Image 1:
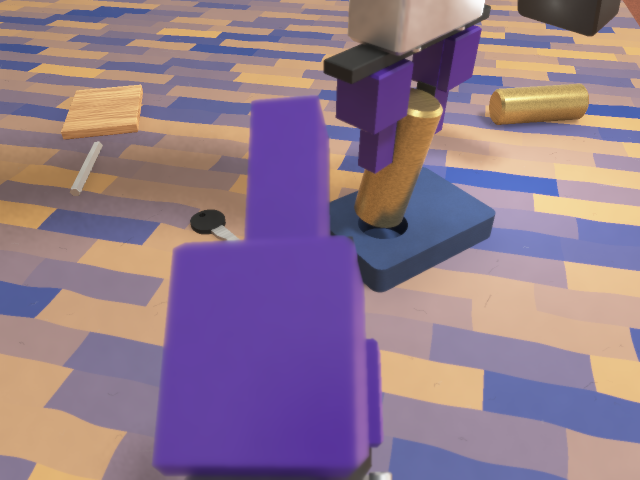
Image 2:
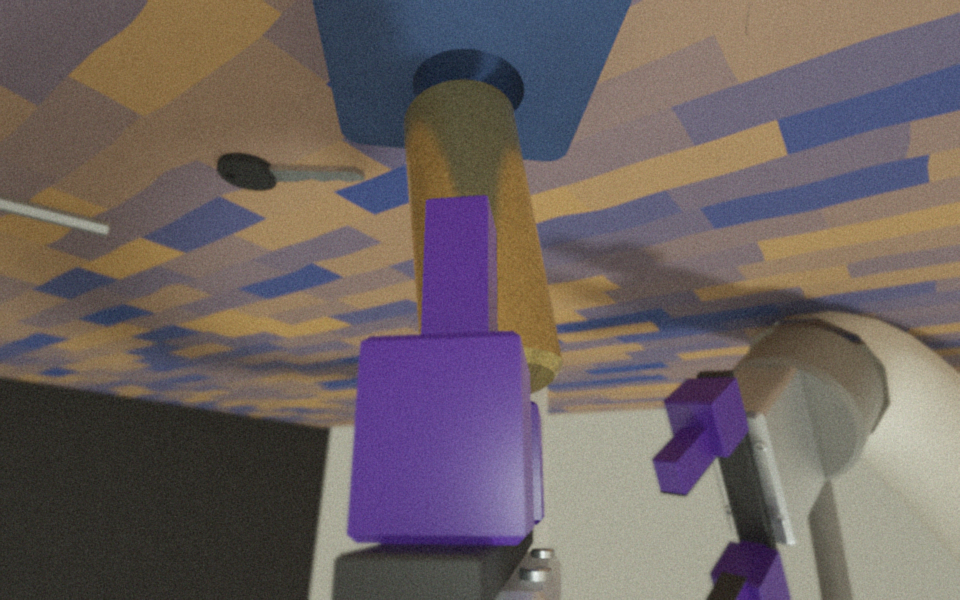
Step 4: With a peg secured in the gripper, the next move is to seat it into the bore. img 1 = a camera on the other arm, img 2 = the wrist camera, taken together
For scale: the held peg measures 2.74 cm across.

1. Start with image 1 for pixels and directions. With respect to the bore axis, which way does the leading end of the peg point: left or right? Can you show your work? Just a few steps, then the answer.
Leading end at (377, 214)
50 mm back along its center line: (403, 135)
If it were straight, that would be at (383, 131)
The difference has a component of 20.9 px right
At about 2.06 px/mm, that's 20.9 / 2.06 = 10.1 mm
Its rear end leans asin(10.1 / 50) = 12° that way, so its leading end points left
Answer: left
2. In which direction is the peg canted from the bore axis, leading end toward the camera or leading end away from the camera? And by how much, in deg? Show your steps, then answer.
If it were straight, the peg would be seen about 54° from end-on
It's seen about 54° from end-on
Its rear end leans 54 - 54 = 0°
Answer: 0 degrees
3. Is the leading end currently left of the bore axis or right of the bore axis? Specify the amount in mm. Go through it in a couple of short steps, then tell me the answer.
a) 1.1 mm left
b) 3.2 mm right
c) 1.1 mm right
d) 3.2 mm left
Leading end at (377, 214), bore at (382, 223)
Gap along the axis ≈ 6.4 mm
Pushed straight in, it lands at (377, 223)
Its miss has a component of 5.8 px left
Scale that way ≈ 1.82 px/mm
Offset = 5.8 / 1.82 = 3.2 mm
Answer: d
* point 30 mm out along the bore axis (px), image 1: (386, 177)
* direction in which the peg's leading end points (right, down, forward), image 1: [-0.19, 0.75, 0.64]
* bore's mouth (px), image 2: (468, 90)
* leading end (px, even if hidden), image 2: (458, 118)
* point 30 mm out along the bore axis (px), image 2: (462, 197)
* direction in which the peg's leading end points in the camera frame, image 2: [-0.12, -0.88, 0.45]
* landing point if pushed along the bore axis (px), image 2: (460, 97)
